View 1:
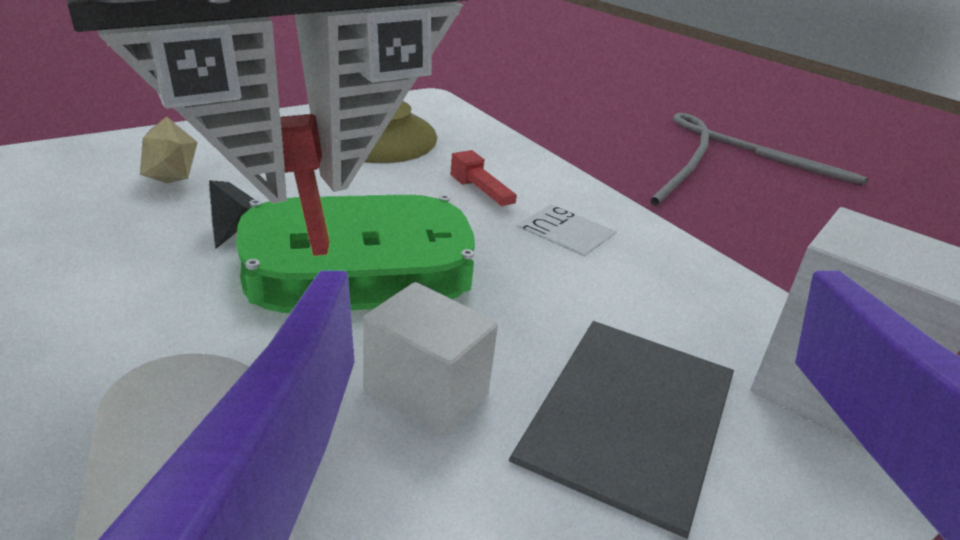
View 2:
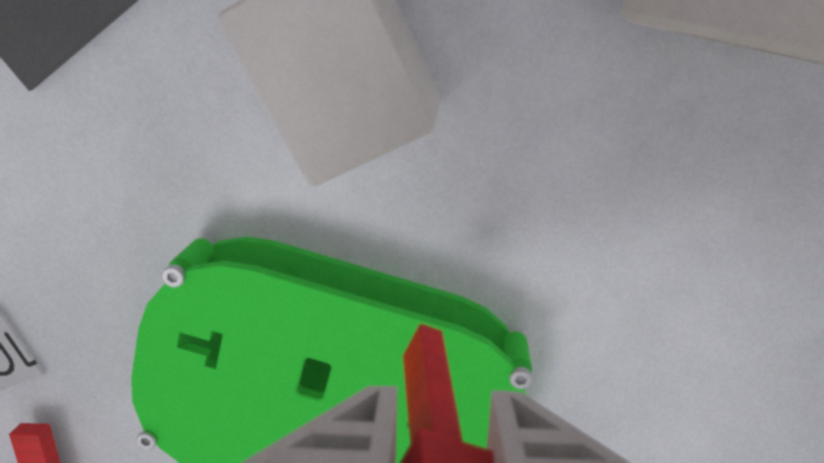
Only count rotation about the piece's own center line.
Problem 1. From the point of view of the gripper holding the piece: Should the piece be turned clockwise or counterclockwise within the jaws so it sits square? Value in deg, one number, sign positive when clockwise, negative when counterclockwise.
-23

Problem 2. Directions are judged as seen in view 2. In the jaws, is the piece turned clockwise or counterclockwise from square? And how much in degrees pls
23 degrees clockwise

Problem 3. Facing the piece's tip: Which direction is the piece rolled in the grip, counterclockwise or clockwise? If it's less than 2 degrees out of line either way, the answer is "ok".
Counterclockwise

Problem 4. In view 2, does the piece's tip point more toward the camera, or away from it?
Away
